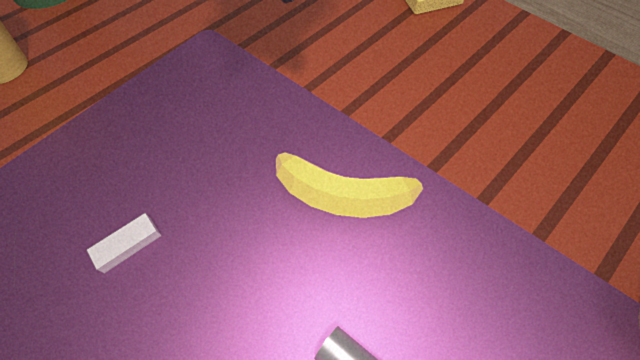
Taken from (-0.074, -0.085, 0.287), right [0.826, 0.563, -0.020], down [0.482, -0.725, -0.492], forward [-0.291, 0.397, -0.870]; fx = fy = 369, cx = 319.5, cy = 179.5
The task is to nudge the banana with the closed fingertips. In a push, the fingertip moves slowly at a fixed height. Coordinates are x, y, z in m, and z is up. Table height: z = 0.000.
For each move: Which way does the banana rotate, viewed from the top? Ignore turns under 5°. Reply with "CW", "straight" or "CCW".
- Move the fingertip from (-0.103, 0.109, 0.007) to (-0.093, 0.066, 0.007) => CW
